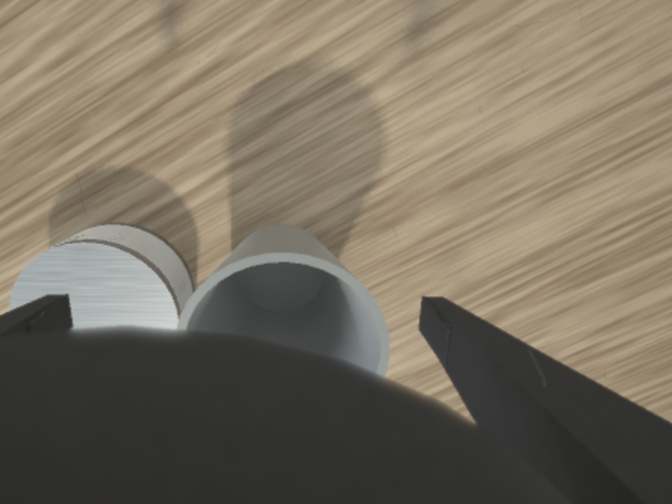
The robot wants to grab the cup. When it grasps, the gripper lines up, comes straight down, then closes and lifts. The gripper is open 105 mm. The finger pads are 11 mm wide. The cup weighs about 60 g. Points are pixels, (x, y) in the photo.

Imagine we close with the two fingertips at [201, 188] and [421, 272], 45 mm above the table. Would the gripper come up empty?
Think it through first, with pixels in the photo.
Way in: clear.
The fingers overlap it by 33 mm from their tips.
They meet a corner or a slope.
That's too steep for friction to hold.
Answer: Yes.
